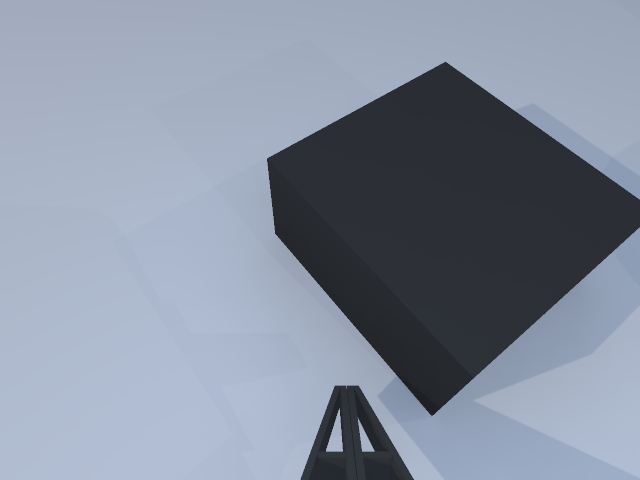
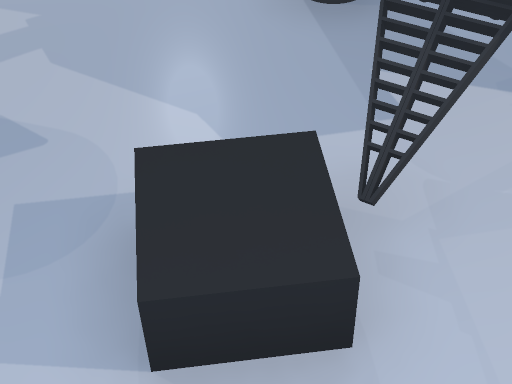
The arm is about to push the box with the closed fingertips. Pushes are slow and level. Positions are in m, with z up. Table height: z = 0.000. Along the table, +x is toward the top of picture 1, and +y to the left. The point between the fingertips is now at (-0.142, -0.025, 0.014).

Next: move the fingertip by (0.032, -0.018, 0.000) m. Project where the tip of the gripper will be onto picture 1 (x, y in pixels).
(403, 288)

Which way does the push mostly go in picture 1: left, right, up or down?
up

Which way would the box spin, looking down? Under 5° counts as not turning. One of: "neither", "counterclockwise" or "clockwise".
neither

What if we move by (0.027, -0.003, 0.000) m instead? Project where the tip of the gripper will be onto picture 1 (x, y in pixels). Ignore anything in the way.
(353, 303)
